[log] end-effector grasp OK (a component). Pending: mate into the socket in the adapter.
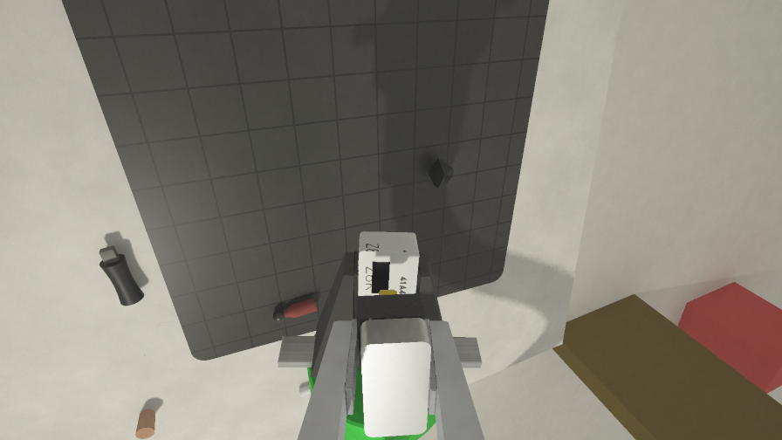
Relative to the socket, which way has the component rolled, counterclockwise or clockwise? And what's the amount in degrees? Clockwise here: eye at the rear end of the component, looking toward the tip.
Counterclockwise, 3°
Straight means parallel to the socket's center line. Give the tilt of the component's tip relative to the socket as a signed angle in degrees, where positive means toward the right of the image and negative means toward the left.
-2°
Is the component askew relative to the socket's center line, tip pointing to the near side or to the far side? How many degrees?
Far side, 1°
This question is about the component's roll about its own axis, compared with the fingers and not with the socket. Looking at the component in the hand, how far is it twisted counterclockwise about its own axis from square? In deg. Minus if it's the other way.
0
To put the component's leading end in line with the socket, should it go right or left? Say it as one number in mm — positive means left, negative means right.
2.4
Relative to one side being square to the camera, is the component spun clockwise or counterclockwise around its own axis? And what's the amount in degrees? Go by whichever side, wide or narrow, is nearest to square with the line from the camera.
Clockwise, 4°
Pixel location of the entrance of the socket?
[380, 277]
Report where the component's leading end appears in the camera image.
[387, 302]
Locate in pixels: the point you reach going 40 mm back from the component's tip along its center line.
[395, 382]
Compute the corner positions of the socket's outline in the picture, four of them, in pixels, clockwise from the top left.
[372, 261], [390, 261], [388, 293], [371, 293]
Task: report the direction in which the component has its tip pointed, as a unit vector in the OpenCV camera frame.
[-0.07, -0.45, 0.89]
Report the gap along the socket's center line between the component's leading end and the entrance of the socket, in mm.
16.1 mm
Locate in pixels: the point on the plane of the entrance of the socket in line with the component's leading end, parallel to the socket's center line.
[386, 277]
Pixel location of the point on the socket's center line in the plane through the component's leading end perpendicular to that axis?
[381, 302]
